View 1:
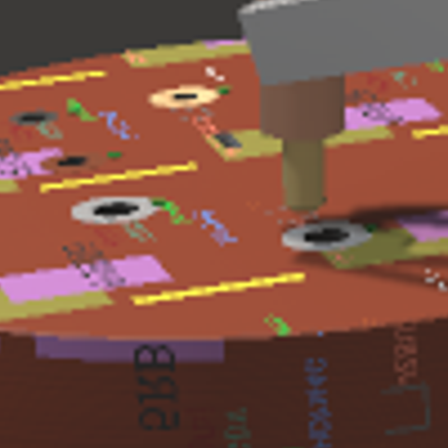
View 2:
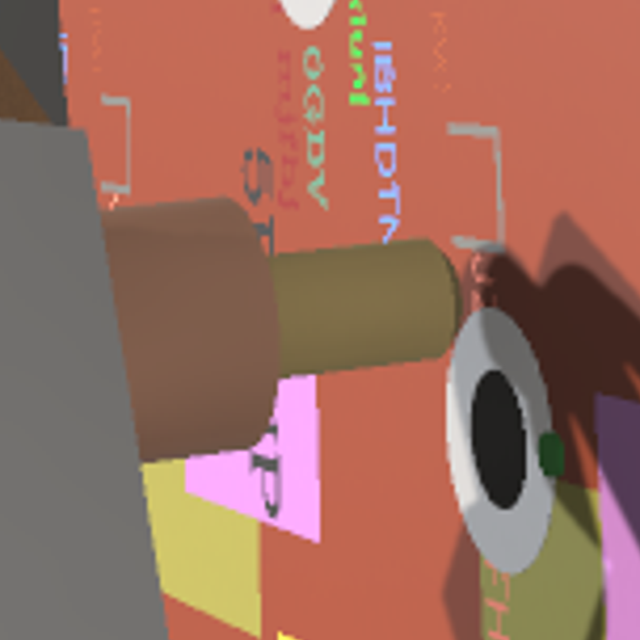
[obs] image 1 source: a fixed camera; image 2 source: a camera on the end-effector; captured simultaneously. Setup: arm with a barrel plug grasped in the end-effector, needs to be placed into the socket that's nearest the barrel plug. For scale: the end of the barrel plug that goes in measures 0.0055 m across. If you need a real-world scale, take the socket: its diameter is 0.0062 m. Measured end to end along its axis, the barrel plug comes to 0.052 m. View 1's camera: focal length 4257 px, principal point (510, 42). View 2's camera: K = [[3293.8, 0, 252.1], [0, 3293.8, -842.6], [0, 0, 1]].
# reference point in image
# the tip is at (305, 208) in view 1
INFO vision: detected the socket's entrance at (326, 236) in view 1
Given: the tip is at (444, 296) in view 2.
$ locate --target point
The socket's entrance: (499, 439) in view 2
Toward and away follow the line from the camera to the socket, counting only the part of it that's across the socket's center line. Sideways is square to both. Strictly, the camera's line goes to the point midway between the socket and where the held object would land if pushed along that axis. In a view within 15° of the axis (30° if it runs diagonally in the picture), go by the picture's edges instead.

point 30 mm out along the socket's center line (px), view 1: (312, 11)
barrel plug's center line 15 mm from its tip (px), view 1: (302, 98)
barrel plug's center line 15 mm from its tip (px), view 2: (151, 331)
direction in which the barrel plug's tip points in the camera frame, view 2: [0.92, 0.03, 0.40]
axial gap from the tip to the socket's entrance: 2.1 mm
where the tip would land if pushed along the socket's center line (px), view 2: (485, 293)
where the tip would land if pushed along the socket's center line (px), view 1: (306, 223)

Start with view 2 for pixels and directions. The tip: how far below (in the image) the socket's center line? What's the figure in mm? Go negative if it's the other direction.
-6.5

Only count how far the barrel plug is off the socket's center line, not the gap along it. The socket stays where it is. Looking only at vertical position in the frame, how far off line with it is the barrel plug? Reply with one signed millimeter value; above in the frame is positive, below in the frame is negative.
+6.5 mm

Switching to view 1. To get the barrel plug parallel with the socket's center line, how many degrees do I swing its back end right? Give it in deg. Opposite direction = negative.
-2
